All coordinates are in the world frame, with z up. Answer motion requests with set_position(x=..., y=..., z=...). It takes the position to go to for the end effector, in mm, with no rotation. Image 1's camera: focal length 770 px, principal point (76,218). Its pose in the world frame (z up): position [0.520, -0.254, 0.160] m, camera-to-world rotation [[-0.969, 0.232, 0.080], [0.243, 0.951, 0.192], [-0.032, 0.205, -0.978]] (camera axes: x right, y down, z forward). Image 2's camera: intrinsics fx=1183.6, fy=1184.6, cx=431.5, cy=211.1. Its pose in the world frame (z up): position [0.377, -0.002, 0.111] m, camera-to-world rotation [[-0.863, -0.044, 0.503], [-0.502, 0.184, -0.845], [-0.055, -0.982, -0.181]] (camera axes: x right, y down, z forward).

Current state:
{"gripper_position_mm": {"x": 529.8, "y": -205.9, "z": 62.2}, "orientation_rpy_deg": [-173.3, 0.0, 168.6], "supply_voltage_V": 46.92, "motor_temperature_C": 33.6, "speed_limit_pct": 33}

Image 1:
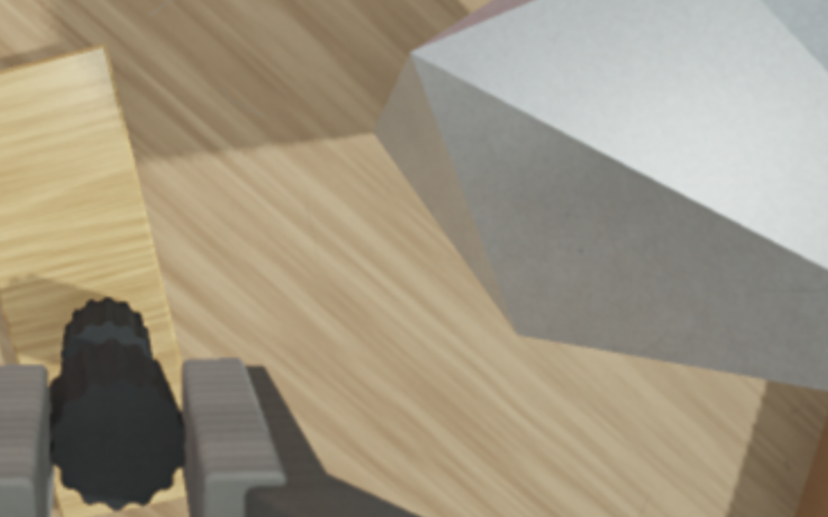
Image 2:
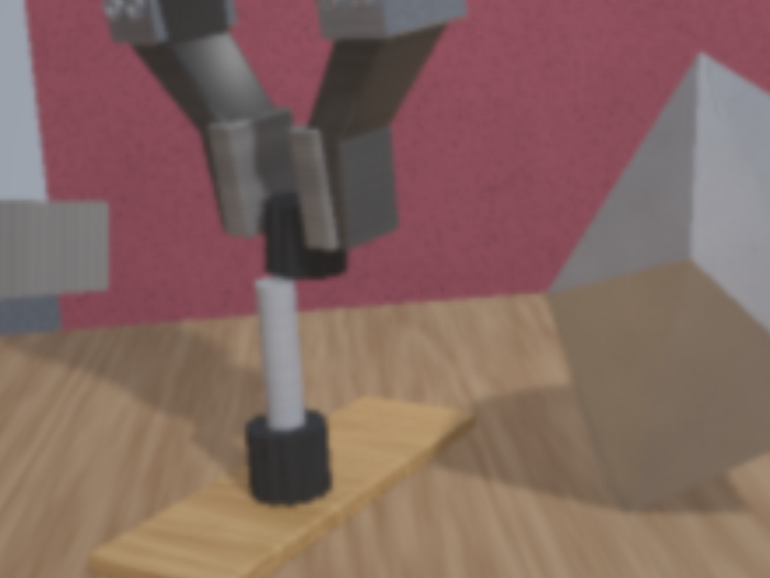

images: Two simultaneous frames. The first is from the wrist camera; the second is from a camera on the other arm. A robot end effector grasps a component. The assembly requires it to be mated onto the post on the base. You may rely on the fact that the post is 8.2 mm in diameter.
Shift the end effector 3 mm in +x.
set_position(x=532.8, y=-205.9, z=62.2)
